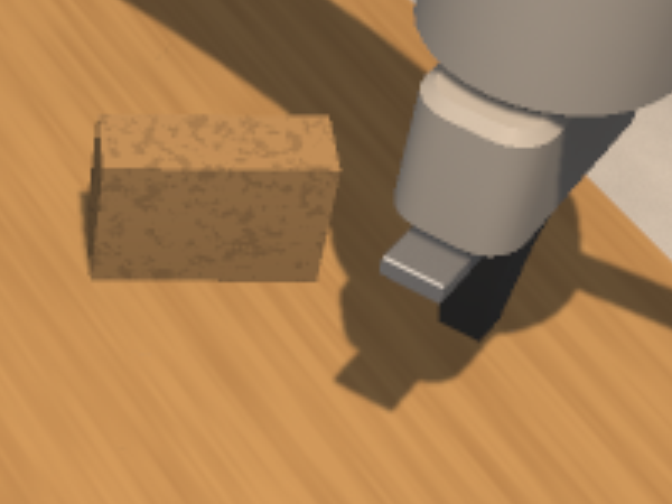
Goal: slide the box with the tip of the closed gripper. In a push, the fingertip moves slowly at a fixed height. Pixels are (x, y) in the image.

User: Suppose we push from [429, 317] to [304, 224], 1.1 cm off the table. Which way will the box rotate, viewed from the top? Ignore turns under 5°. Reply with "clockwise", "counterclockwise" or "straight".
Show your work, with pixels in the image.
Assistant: In the image, it goes mostly left.
The center of mass is at [208, 199]. Projected to the push's height, it's at [204, 225].
The push's line passes above the center of mass.
Pushing left, above the center of mass, turns it counterclockwise.
Answer: counterclockwise
